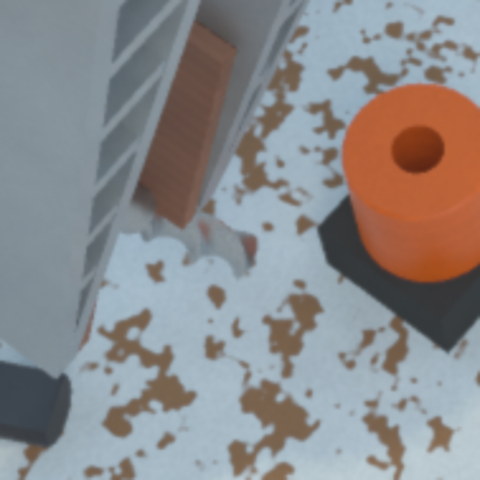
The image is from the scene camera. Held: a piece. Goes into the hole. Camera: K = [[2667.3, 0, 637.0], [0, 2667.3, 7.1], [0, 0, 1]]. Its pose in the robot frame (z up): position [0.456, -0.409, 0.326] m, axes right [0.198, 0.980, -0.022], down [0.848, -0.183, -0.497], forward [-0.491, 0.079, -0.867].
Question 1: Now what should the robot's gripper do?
Swing the piece's tail end 15° right and 12° farther from the camera, pivoting on its leading end. Shift the piece 23.8 mm right and 8.2 mm farther from the camera. Then slide it straight in.

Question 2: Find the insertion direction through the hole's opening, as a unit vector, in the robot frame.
[0.00, 0.00, -1.00]

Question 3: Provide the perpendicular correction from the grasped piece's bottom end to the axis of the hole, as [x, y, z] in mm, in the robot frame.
[-10.5, 22.8, 0.0]

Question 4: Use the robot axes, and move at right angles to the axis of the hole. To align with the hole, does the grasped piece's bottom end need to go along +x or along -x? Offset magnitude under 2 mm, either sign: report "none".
-x
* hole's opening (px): [417, 149]
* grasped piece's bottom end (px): [245, 256]
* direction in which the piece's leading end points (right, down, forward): [0.21, 0.24, 0.95]
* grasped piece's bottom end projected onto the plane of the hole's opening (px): [246, 260]
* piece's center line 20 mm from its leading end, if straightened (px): [219, 184]
